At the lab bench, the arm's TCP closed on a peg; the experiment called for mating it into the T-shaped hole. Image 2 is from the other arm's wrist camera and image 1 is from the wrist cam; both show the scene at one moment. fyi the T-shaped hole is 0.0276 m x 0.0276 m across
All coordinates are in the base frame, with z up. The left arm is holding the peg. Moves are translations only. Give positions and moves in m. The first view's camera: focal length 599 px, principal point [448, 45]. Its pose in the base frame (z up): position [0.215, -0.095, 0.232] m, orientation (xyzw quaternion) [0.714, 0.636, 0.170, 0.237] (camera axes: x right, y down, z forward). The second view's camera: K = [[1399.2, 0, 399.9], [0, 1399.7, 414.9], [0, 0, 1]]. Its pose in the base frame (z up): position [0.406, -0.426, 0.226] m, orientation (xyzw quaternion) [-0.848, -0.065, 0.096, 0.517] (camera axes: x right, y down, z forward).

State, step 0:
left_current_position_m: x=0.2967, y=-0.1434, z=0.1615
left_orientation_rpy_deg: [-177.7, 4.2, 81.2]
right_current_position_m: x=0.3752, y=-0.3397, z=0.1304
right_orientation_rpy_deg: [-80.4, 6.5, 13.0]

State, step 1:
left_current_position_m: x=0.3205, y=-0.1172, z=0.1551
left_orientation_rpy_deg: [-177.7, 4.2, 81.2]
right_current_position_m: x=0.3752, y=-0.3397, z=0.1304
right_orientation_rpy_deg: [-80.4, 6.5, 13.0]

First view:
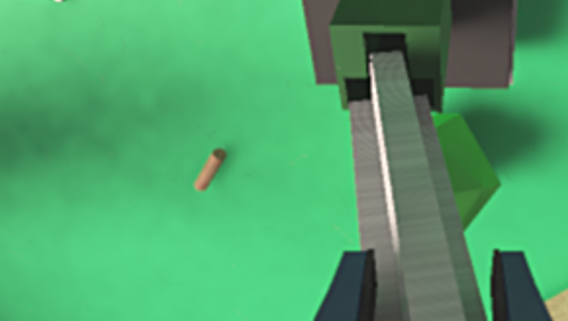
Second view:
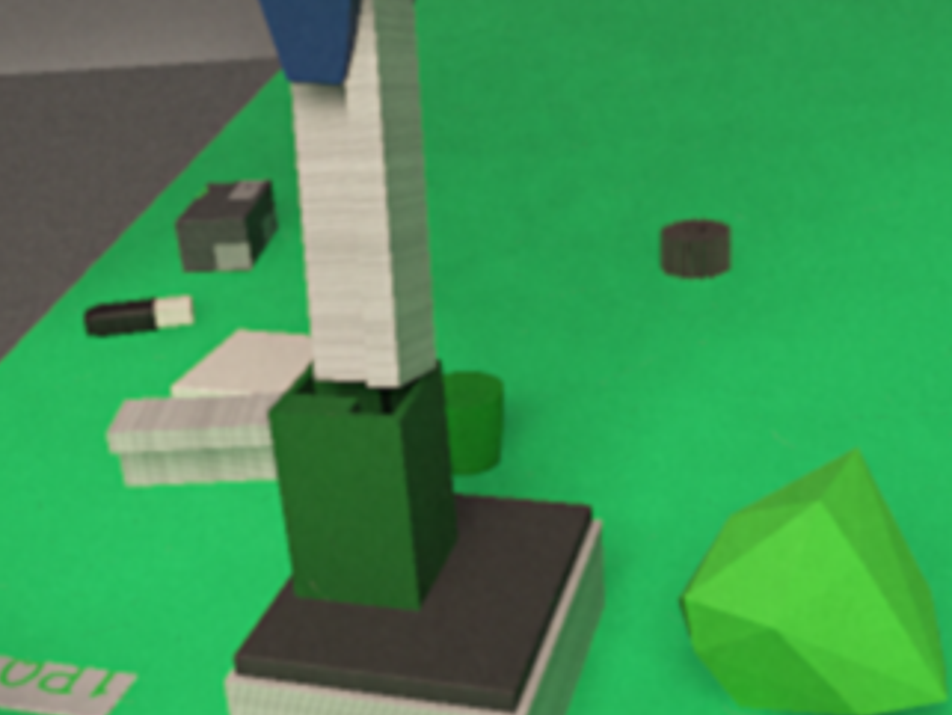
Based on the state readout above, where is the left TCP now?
x=0.3205, y=-0.1172, z=0.1551
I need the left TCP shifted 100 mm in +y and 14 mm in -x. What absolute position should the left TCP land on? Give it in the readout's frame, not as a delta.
x=0.3065, y=-0.0172, z=0.1551
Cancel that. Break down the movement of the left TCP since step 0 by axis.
x=0.0238, y=0.0262, z=-0.0064
